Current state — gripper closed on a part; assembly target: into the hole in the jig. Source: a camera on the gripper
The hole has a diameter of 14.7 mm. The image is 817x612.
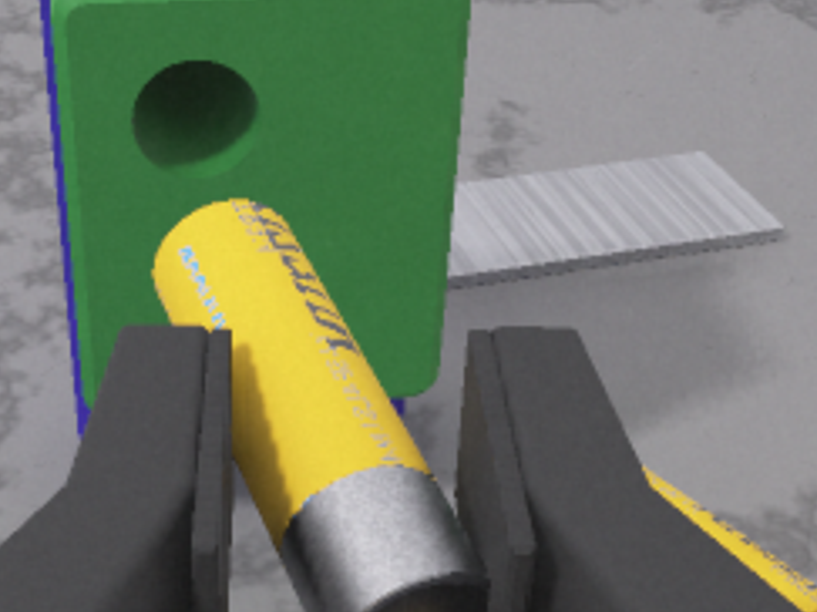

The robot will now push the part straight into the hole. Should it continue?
Not yet. Swing the part's rear end 11.0° left and 7.9° to the near side, pivoting on its tip. Then slide it straight in.

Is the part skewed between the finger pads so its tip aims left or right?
left
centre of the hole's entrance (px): (196, 120)
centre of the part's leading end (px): (222, 259)
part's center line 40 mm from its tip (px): (372, 548)
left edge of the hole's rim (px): (133, 132)
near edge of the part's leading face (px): (213, 201)
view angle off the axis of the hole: 26.4°
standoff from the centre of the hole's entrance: 30.8 mm
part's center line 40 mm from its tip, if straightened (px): (272, 525)
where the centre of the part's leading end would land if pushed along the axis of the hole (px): (196, 119)
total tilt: 13.5°
